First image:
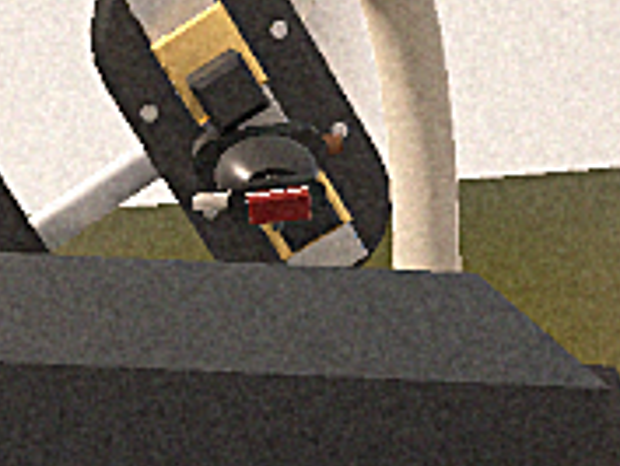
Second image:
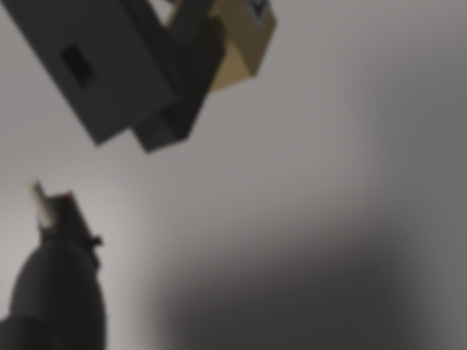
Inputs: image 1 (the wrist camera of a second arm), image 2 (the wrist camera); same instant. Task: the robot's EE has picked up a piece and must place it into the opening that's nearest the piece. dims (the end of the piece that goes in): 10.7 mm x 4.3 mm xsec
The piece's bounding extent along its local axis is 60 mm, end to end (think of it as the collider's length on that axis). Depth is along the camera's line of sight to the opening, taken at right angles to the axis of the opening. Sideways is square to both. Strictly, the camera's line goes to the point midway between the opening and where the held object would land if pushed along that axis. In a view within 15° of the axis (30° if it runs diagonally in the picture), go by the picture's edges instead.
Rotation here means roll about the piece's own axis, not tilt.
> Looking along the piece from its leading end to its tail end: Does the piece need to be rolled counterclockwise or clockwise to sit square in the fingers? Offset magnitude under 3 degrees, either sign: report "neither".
Counterclockwise
